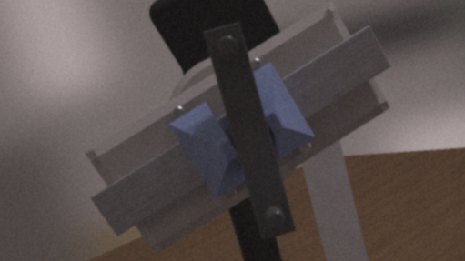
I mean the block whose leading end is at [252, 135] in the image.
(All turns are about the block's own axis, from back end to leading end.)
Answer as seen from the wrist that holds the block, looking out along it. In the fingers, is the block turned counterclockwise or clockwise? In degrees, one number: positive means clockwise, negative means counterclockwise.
-16
